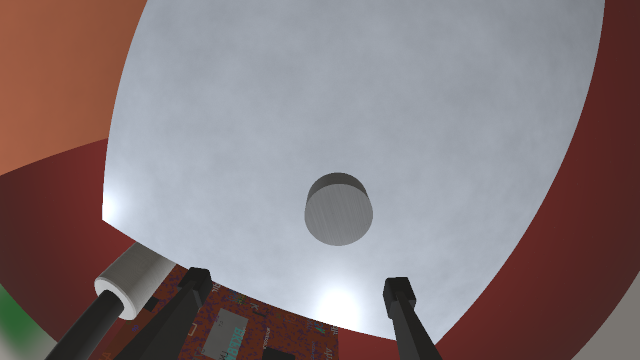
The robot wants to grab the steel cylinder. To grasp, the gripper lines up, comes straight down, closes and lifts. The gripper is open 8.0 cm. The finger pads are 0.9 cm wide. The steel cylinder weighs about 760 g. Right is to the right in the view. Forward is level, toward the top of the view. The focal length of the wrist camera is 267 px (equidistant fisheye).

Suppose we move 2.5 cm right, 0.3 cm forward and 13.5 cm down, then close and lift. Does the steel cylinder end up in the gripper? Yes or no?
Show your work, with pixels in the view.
Open fingertips: (294, 183) and (382, 185)
Their height above the table: 1.8 cm
Way in: clear.
The fingers overlap it by 1.7 cm from their tips.
They meet a corner or a slope.
That's too steep for friction to hold.
Answer: No

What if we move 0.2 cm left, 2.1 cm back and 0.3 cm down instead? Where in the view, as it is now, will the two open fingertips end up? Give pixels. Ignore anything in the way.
(218, 306) and (373, 315)

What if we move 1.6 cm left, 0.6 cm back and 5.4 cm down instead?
(221, 233) and (342, 239)

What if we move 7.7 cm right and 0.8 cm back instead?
(376, 297) and (513, 282)

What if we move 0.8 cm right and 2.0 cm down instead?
(238, 256) and (391, 261)

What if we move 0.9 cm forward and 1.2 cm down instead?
(216, 249) and (381, 255)

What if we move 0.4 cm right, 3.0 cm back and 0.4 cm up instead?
(228, 327) and (383, 334)

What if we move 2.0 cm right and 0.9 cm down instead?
(255, 270) and (419, 272)

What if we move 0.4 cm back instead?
(214, 285) and (383, 293)
